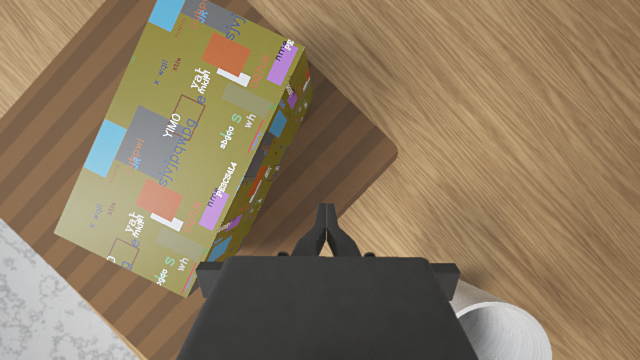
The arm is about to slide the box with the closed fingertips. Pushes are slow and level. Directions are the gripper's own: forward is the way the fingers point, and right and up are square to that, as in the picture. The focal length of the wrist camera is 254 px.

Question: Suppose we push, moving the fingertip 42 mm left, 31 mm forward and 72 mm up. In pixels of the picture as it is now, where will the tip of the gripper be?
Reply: [258, 84]

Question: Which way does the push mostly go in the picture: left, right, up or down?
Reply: up

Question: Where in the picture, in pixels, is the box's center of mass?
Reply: [212, 149]

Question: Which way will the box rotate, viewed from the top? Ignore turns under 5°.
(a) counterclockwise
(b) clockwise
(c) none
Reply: a
